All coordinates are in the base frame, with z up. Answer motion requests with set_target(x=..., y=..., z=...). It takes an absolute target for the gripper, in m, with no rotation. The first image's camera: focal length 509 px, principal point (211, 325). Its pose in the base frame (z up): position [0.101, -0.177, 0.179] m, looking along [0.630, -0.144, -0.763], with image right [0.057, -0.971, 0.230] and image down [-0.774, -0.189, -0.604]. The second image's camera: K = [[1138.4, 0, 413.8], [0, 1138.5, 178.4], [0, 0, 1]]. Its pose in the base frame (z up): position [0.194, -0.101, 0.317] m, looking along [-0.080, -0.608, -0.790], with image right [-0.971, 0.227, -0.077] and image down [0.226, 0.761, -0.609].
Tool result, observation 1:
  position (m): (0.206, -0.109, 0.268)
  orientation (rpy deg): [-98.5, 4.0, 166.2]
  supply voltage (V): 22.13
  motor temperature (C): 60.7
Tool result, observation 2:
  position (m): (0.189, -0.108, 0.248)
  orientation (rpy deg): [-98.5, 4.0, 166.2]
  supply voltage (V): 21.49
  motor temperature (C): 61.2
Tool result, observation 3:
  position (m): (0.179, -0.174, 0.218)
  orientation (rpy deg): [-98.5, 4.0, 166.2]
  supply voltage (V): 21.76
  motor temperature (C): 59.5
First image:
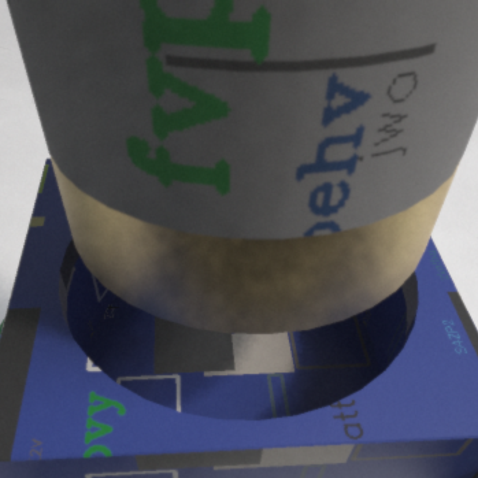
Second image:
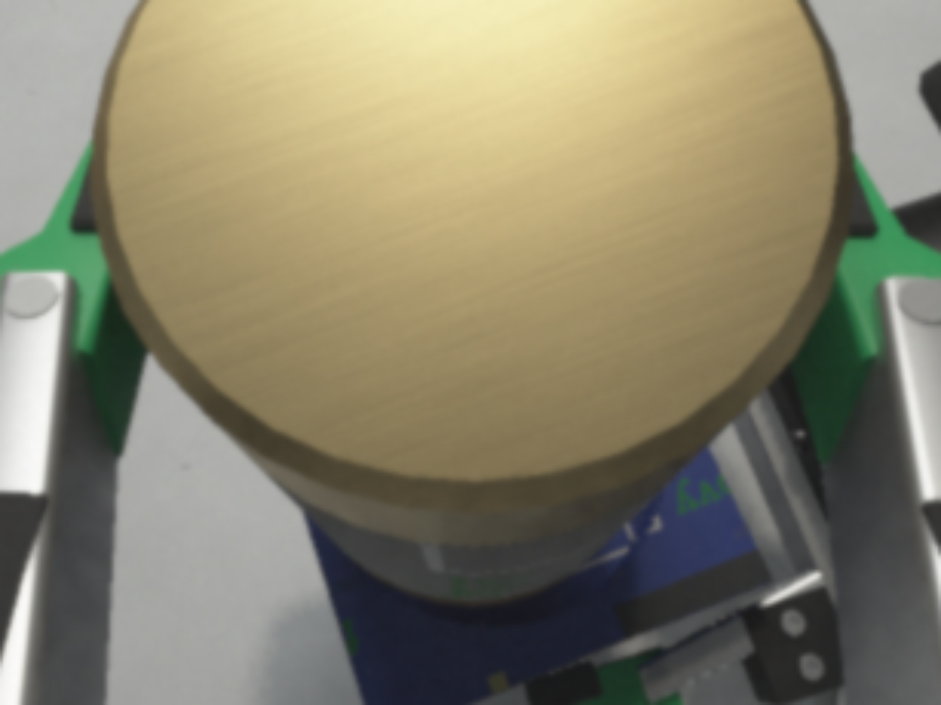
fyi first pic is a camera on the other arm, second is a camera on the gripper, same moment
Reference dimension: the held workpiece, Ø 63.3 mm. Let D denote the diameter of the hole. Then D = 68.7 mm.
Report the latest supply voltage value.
21.76 V

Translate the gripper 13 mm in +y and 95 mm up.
set_target(x=0.179, y=-0.161, z=0.313)

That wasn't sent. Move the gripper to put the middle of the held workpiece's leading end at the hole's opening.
set_target(x=0.175, y=-0.175, z=0.208)

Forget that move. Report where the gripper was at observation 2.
(0.189, -0.108, 0.248)
